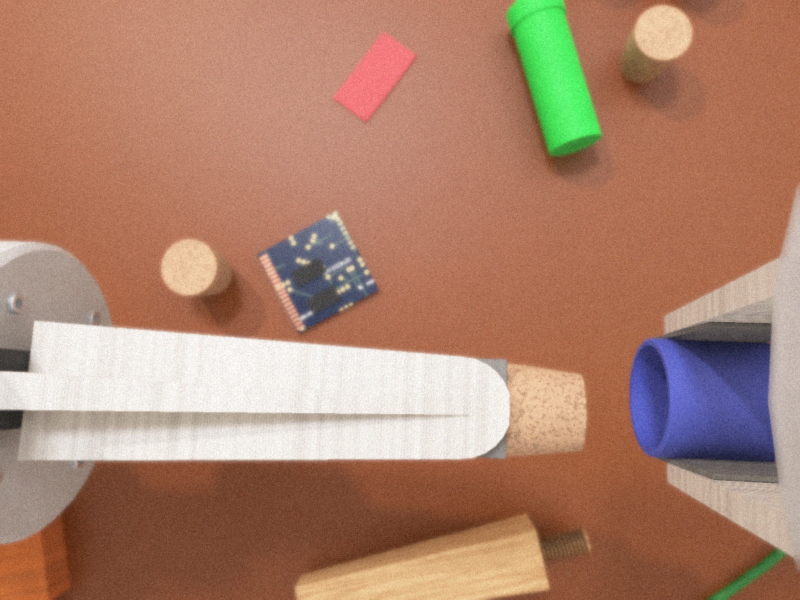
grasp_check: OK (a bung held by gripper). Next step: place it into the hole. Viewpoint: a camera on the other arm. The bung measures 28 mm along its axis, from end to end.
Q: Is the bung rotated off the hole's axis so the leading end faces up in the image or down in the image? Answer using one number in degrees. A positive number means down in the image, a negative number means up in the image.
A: 0
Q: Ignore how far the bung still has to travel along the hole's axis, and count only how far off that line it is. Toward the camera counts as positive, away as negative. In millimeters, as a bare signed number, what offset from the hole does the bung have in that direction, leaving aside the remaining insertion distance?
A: -13.2
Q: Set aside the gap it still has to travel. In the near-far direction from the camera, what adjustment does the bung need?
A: Move it nearer the camera.
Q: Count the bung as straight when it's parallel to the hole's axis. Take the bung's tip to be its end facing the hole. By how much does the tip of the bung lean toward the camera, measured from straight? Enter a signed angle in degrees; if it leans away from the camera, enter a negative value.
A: 6°
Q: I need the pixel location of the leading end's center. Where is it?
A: (580, 412)
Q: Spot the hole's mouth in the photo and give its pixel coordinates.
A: (648, 396)
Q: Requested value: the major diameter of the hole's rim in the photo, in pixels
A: 105 px
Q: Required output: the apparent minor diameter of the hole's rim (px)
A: 37 px
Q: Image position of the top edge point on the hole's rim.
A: (646, 345)
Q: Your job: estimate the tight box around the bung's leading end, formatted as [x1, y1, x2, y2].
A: [574, 374, 586, 450]
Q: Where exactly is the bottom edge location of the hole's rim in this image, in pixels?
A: (649, 450)
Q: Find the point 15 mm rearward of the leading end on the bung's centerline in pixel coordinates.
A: (516, 409)
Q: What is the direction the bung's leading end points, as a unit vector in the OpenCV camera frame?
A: [0.99, 0.02, -0.14]
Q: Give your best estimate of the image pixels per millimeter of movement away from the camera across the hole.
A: 1.6
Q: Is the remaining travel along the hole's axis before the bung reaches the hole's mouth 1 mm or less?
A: No
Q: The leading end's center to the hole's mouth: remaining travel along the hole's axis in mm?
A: 11.4 mm
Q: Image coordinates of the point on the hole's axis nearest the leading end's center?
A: (595, 394)
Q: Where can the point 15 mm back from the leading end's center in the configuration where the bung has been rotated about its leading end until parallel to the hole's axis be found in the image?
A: (517, 409)
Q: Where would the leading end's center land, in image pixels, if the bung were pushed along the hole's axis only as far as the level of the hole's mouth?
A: (628, 414)
